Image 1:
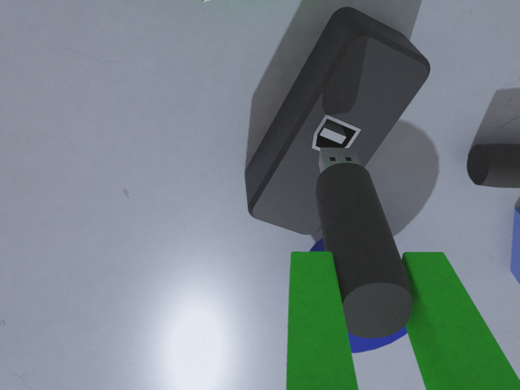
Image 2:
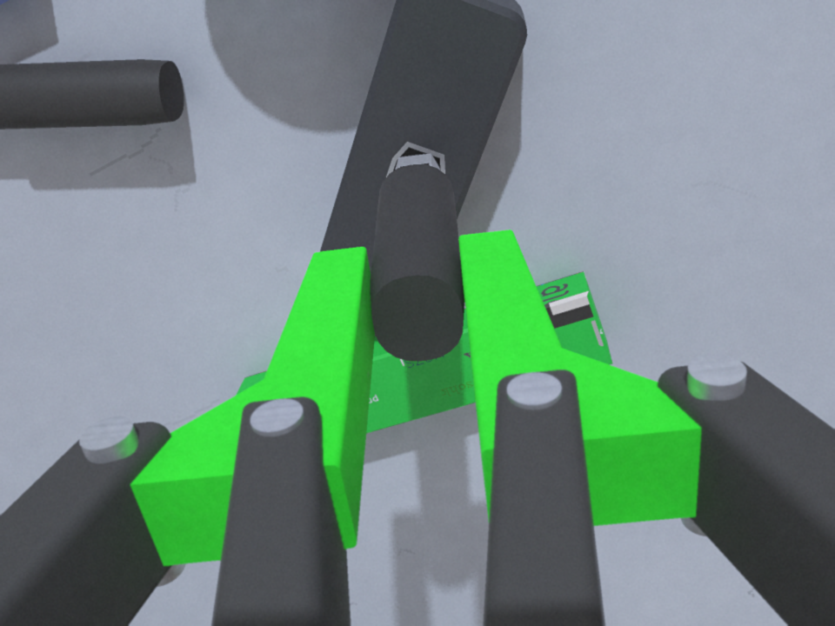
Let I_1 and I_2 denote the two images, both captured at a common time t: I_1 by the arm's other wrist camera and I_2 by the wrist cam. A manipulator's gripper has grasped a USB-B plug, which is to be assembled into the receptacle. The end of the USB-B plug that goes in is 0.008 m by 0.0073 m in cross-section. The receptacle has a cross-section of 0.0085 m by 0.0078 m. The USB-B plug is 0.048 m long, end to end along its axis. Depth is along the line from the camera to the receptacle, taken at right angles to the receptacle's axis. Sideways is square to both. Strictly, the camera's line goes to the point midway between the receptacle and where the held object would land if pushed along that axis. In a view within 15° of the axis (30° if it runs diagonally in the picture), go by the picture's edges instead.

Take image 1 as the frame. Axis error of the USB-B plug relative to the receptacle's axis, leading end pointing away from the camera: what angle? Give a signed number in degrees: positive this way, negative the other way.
5

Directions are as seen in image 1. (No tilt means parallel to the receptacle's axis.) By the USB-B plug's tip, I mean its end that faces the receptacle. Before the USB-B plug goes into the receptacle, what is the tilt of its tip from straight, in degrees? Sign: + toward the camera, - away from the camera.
-5°

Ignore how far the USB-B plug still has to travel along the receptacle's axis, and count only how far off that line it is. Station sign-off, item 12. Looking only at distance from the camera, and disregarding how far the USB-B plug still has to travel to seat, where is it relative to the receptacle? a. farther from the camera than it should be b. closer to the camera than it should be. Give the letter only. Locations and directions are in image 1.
a

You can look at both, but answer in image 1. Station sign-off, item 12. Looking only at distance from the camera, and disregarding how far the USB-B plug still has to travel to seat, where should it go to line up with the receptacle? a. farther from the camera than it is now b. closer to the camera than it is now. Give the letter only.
b

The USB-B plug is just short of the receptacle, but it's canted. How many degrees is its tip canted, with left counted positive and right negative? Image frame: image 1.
-3°

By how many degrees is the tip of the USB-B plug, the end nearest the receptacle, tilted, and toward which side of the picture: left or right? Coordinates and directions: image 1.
3° to the right

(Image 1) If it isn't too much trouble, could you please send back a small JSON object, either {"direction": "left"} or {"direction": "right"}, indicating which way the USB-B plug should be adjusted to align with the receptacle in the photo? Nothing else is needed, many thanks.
{"direction": "right"}

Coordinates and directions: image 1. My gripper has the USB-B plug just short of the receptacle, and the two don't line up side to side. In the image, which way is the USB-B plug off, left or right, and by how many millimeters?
Left, 1.6 mm

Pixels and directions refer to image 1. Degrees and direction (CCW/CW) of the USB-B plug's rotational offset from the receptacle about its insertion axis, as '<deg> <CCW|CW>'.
26 CCW

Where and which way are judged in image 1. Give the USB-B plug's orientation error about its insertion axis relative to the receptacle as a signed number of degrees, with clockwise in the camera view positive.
-26°
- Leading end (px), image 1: (335, 160)
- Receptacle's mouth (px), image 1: (333, 137)
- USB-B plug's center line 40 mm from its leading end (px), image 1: (366, 275)
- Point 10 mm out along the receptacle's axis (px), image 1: (342, 159)
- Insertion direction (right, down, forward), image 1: [-0.08, -0.59, 0.80]
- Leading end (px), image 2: (417, 175)
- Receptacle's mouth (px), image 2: (417, 172)
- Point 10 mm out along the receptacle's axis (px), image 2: (412, 190)
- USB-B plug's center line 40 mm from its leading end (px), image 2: (417, 286)
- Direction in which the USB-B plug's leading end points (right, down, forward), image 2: [0.00, -0.51, 0.86]
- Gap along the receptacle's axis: 7.7 mm
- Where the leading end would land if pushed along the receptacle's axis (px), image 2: (421, 161)
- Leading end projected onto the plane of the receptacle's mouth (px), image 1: (329, 144)
